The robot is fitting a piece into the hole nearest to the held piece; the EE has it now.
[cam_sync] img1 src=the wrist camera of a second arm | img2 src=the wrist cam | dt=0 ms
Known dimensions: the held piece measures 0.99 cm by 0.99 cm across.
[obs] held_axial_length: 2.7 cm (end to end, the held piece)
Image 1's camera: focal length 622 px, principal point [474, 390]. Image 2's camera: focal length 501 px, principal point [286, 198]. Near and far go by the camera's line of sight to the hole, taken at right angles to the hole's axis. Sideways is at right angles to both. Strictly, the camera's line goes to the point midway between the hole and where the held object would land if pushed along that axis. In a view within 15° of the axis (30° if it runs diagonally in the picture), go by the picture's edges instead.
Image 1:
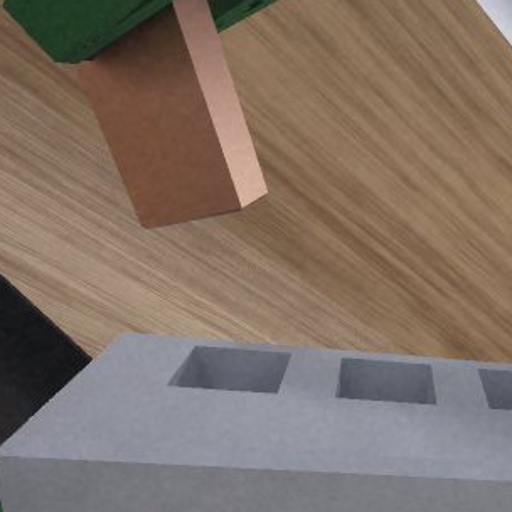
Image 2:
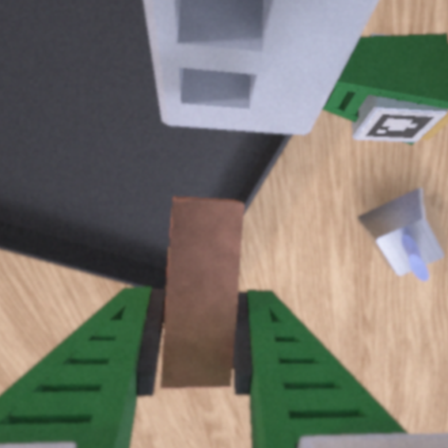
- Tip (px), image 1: [210, 211]
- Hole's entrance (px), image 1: [234, 368]
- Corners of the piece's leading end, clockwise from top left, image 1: [143, 230], [181, 212], [268, 195], [243, 211]
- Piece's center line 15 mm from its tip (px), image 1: [150, 47]
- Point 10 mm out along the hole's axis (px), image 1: [232, 283]
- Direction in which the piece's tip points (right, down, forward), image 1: [0.18, 0.88, 0.44]
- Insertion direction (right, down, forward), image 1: [-0.14, 0.90, 0.42]
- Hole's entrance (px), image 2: [216, 89]
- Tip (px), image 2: [207, 199]
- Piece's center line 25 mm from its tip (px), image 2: [195, 365]
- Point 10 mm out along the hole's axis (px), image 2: [214, 149]
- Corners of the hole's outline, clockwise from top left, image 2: [178, 67], [257, 74], [249, 109], [181, 103]
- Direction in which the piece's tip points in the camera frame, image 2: [0.08, -1.00, -0.02]
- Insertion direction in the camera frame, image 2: [0.00, -0.96, 0.29]
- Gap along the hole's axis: 17 mm
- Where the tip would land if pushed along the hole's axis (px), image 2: [212, 95]
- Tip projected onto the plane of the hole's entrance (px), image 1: [216, 364]

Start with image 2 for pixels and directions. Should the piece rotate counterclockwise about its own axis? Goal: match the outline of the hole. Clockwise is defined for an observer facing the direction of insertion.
Yes

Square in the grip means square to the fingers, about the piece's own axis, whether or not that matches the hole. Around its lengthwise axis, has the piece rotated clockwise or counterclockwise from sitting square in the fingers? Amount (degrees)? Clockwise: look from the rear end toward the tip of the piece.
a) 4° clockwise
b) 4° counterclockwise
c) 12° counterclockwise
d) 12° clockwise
a

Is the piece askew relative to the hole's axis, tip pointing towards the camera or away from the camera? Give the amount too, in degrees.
Towards, 18°

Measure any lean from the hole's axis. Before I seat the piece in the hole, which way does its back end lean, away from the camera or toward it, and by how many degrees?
Away from the camera, by 18 degrees.

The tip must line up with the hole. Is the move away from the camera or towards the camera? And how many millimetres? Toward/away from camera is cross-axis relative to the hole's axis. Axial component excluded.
Towards, 2 mm

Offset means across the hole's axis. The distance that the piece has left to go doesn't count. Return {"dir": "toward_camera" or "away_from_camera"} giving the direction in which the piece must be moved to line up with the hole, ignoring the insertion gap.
{"dir": "toward_camera"}

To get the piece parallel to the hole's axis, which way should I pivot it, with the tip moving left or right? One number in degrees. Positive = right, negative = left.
-1
